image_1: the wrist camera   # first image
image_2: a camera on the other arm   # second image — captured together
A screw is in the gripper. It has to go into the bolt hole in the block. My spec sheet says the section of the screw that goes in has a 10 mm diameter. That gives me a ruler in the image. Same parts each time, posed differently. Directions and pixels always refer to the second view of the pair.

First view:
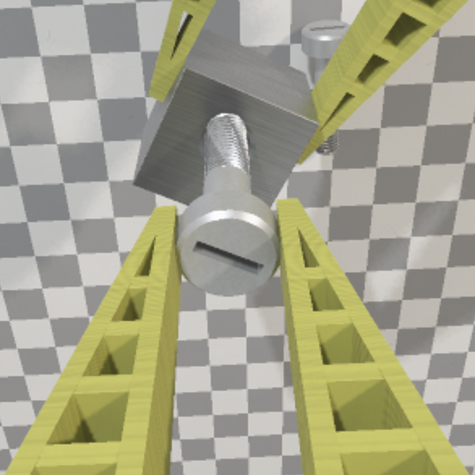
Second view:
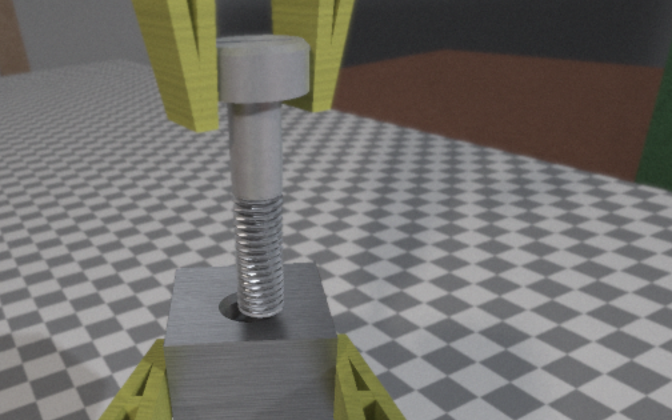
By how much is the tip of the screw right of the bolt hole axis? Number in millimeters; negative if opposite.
2.3
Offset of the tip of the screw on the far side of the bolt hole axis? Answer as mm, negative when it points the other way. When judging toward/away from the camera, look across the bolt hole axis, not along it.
-4.1
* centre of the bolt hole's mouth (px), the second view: [250, 305]
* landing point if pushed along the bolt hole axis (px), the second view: [261, 314]

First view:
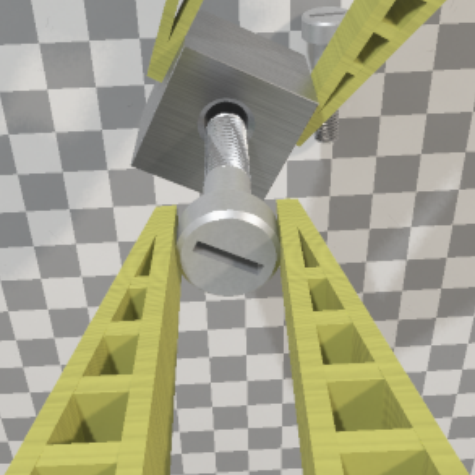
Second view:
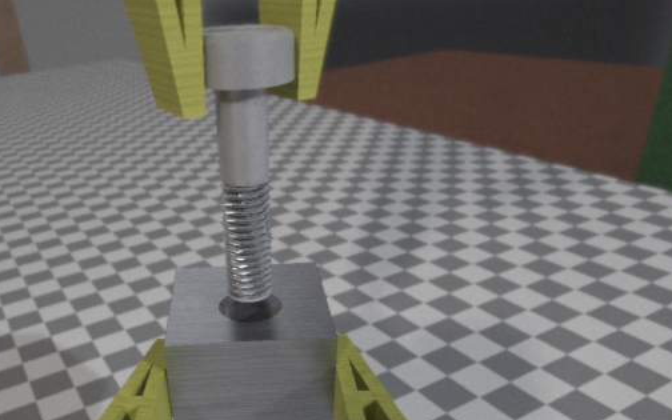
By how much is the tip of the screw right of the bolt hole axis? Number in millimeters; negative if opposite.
0.0
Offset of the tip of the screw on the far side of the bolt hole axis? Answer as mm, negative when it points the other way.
0.0
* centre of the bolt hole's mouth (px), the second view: [250, 305]
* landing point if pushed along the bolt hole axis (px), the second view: [250, 305]

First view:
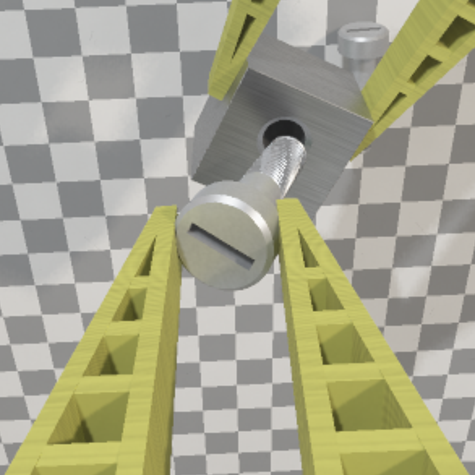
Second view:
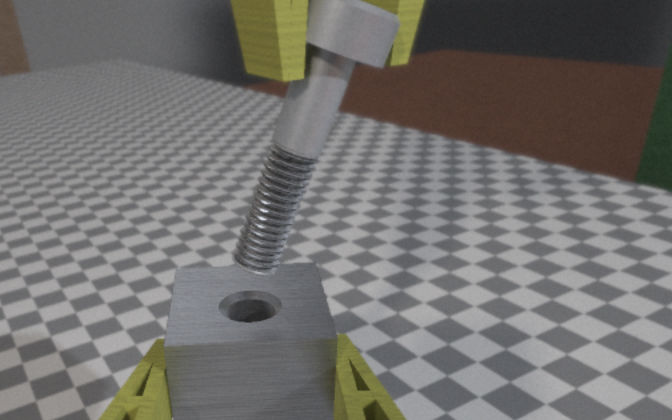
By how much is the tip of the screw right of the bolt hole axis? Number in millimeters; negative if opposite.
1.0
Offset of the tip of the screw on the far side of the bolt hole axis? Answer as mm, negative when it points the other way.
-1.6
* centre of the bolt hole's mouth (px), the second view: [250, 305]
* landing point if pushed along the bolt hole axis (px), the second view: [254, 309]

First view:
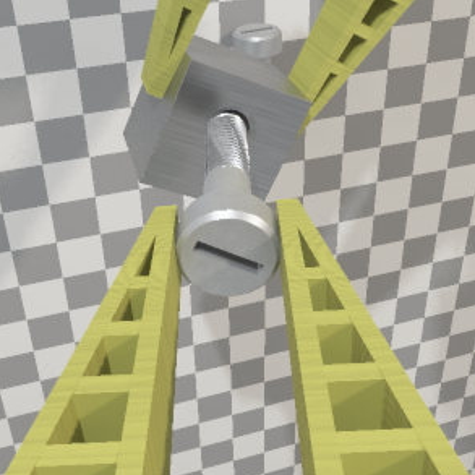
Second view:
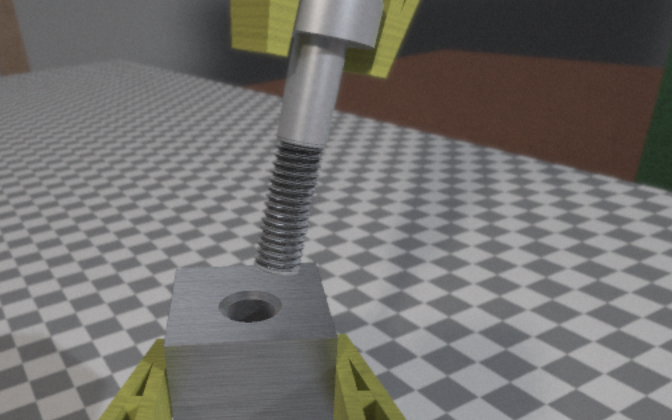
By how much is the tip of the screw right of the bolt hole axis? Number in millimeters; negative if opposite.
5.8
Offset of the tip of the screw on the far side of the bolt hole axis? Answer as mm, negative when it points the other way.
-2.8
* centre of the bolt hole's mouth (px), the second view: [250, 305]
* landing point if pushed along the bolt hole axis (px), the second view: [276, 311]
